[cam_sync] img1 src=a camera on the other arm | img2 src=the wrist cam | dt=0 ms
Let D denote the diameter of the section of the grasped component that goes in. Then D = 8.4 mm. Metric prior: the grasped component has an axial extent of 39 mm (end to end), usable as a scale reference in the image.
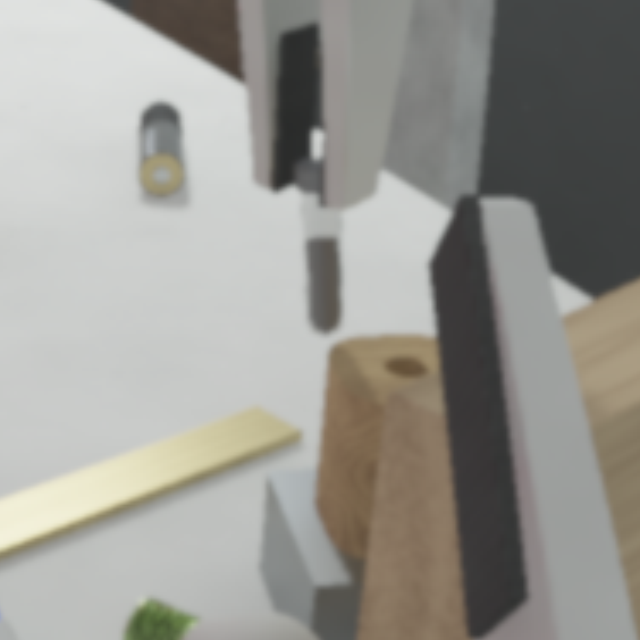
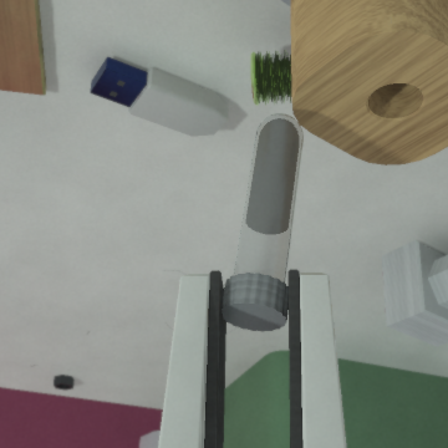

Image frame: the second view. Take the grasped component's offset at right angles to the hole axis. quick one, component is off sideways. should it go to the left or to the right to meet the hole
to the right
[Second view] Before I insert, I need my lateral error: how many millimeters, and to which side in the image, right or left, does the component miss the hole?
20.0 mm, left
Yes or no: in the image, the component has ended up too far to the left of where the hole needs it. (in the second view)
Yes
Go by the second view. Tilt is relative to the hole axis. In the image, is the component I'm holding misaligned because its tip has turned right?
Yes
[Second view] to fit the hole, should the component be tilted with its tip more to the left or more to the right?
left
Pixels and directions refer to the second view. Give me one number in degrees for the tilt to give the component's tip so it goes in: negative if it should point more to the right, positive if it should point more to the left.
+7°
